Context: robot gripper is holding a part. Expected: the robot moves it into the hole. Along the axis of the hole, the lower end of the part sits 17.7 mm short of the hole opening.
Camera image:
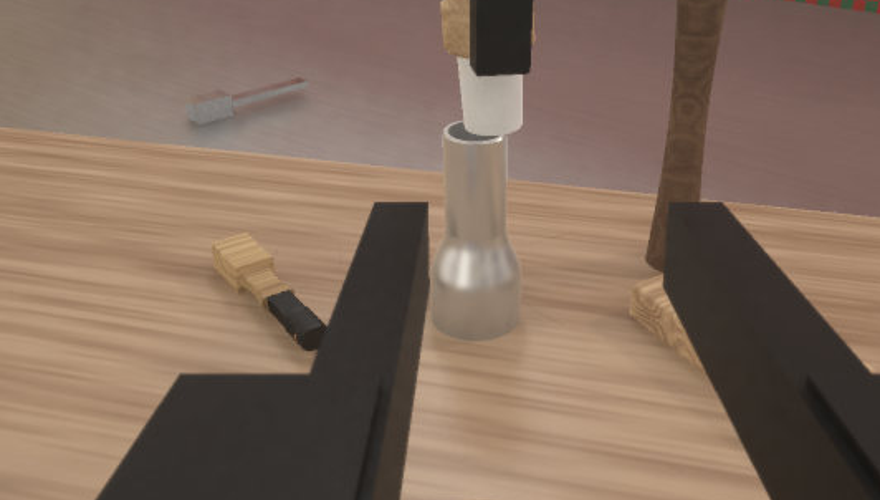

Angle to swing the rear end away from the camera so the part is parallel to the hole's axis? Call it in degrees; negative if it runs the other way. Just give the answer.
1
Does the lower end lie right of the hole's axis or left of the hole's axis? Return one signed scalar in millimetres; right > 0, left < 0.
5.4
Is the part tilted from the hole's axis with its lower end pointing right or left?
Right
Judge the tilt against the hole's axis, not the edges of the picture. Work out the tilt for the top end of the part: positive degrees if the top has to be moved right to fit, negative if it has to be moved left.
+3°
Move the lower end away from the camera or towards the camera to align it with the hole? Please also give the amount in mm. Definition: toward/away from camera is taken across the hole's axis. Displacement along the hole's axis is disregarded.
Away, 39.3 mm
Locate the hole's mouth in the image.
[475, 130]
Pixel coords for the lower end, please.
[493, 124]
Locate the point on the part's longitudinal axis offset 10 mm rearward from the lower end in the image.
[491, 90]
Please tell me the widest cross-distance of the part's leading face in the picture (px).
58 px
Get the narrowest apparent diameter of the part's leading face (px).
22 px
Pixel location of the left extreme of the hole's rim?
[447, 130]
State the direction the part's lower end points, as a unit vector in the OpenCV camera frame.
[0.06, 0.88, 0.48]
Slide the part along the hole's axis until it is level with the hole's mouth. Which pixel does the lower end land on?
[492, 182]
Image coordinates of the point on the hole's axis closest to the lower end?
[475, 78]
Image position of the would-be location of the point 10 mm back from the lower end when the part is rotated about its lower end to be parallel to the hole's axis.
[493, 89]
